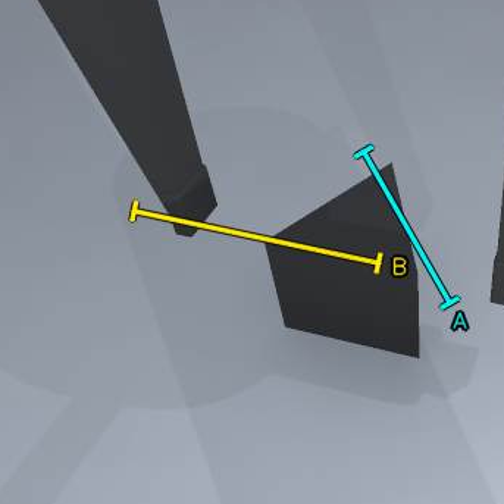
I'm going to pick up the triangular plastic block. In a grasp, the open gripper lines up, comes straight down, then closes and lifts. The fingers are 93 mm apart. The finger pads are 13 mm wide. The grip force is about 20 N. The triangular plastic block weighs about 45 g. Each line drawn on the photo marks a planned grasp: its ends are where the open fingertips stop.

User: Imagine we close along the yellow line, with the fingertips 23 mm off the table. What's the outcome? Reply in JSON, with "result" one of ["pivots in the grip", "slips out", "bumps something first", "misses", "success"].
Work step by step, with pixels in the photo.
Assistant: Open fingertips: (134, 211) and (378, 263)
Way in: a finger hits the triangular plastic block at (383, 241).
Answer: {"result": "bumps something first"}
